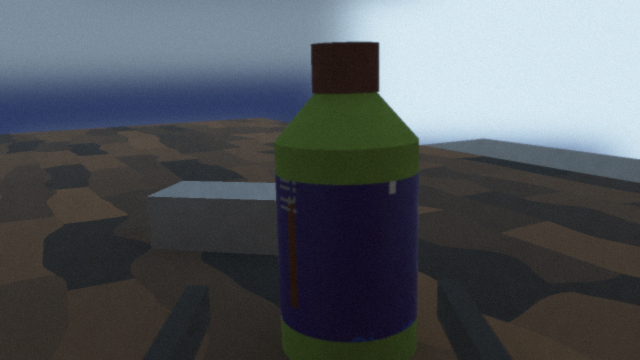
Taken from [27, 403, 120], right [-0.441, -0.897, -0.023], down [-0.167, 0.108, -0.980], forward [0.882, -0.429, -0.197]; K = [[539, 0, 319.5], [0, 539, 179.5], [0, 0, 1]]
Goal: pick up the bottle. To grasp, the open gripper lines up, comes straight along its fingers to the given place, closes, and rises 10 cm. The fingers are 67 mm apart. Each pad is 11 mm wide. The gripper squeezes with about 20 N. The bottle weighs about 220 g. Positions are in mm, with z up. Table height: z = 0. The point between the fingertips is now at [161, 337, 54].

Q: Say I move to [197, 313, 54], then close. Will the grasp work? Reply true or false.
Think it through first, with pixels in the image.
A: Open fingertips: [249, 252] and [428, 248]
Their height above the table: 54 mm
Way in: clear.
Between the pads: nothing. They close 4 mm short of it.
Answer: false

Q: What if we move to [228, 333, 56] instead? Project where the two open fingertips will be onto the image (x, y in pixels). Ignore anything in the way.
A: [178, 235] and [341, 231]

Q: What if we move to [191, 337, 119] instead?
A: [173, 77] and [381, 72]
